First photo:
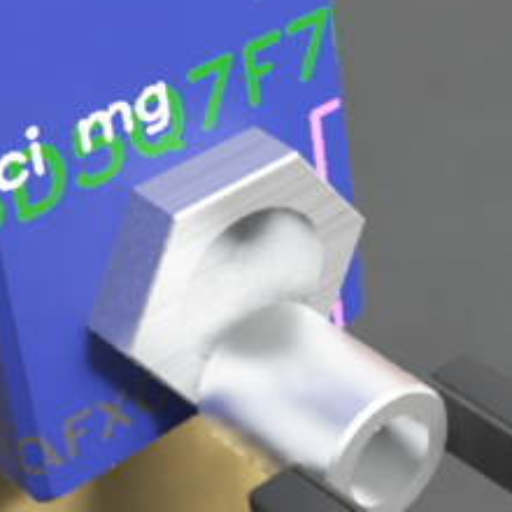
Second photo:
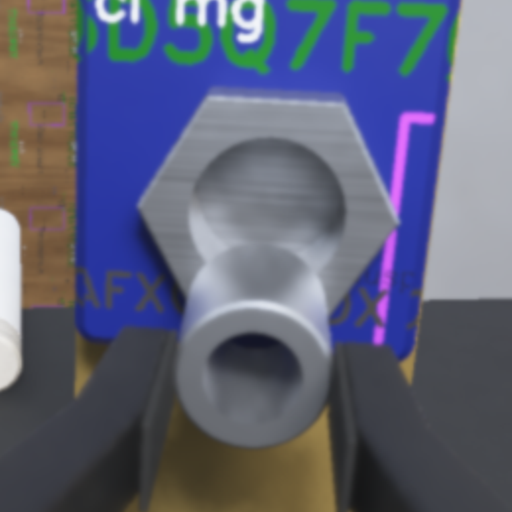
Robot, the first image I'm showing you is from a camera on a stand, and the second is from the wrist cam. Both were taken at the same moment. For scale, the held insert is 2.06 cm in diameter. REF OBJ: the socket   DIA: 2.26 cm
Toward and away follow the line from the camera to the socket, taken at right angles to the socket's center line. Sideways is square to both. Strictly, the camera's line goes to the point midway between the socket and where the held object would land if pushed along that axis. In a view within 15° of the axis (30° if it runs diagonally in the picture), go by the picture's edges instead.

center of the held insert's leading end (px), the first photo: (262, 371)
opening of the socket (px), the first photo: (252, 285)
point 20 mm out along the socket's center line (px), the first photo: (349, 351)
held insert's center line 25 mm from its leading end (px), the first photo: (383, 456)
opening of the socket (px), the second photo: (266, 215)
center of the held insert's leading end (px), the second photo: (256, 309)
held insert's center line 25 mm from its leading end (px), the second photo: (252, 375)
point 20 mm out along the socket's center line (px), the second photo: (264, 255)
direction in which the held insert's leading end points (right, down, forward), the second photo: [0.10, -0.39, 0.92]
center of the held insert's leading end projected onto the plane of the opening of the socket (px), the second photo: (256, 309)
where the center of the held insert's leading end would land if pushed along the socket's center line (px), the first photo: (261, 370)
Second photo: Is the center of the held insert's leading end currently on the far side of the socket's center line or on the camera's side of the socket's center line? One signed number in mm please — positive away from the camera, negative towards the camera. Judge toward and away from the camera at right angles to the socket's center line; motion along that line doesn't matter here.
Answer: +14.4
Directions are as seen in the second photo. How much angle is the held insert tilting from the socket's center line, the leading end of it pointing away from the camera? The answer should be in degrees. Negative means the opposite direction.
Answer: 0
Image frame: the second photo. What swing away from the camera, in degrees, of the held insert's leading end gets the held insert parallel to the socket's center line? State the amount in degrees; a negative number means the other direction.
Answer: 0
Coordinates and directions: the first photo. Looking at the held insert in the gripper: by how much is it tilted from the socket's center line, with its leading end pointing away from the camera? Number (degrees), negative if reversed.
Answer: 0
